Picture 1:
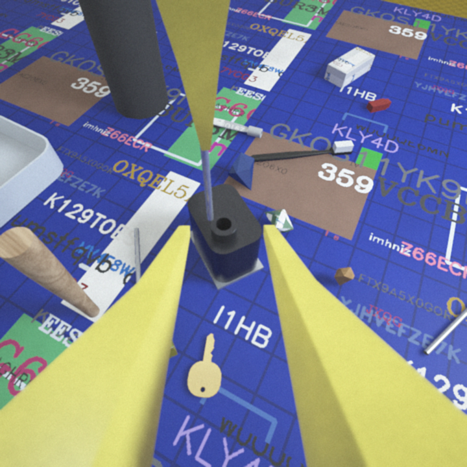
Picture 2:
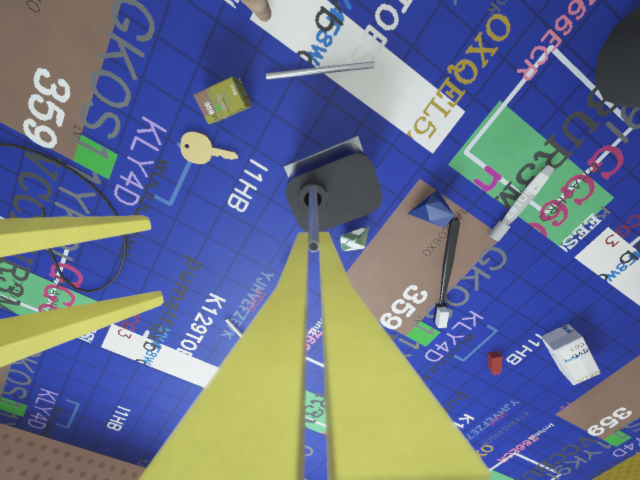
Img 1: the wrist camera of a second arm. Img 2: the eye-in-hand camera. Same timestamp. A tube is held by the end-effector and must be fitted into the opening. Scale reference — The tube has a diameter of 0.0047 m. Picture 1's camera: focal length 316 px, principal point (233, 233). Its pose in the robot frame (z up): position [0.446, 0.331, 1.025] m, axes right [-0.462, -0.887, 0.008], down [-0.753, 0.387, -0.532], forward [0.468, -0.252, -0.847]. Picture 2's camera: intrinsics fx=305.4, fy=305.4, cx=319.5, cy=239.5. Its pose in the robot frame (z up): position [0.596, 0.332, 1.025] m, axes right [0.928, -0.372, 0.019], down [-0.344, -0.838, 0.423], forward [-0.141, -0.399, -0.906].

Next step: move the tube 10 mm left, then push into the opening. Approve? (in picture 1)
Not yet. That move goes the wrong way. Move the tube 10 mm right. Then push it straight in.
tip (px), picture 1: (210, 218)
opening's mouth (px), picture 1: (223, 223)
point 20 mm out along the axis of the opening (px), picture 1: (223, 208)
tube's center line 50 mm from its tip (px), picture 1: (206, 172)
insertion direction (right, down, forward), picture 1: [-0.01, 0.53, 0.85]
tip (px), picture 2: (313, 188)
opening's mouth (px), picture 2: (312, 199)
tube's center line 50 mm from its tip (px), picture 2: (313, 215)
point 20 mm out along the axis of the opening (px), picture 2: (312, 209)
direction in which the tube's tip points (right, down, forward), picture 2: [-0.02, -0.43, 0.90]
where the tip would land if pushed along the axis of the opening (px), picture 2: (313, 185)
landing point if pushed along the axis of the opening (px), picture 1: (211, 224)
